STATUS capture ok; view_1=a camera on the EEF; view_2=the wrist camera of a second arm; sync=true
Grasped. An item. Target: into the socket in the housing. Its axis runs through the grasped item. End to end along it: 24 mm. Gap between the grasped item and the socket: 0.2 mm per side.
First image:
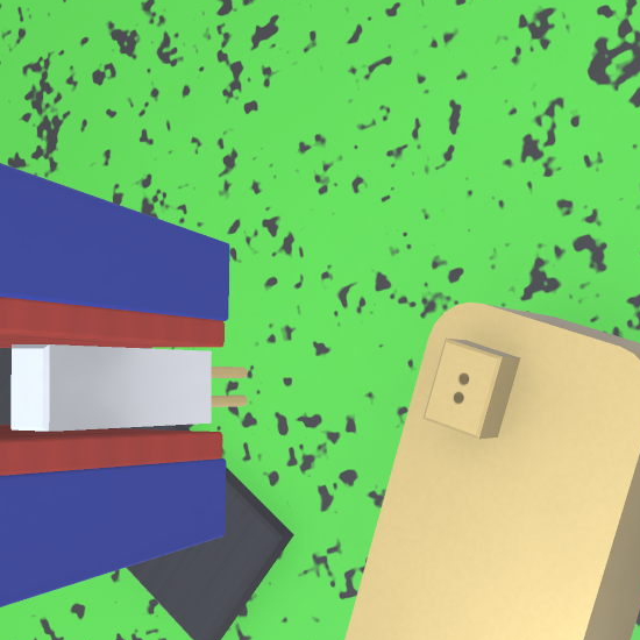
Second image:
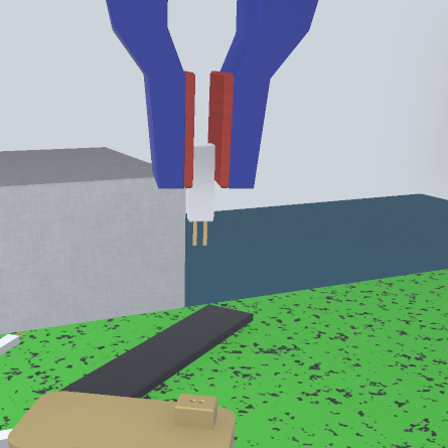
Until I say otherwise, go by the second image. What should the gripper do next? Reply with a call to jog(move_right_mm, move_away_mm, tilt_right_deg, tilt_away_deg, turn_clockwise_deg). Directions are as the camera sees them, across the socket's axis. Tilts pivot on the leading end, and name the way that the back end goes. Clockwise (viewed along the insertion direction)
jog(0.0, 0.0, 1, 0, 17)
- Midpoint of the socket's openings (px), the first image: [460, 388]
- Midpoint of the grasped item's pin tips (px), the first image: [243, 386]
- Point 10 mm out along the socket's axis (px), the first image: [423, 387]
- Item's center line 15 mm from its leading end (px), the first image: [119, 387]
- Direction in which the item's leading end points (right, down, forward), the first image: [0.37, 0.00, 0.93]
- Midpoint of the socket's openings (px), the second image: [196, 401]
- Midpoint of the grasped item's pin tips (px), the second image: [200, 245]
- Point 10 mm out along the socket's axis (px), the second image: [197, 369]
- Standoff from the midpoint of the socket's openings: 44.5 mm
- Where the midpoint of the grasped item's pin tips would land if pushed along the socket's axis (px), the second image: [196, 401]
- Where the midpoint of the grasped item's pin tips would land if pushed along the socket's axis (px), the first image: [460, 388]
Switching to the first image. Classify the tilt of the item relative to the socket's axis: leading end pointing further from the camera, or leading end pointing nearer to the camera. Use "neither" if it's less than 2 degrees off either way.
neither
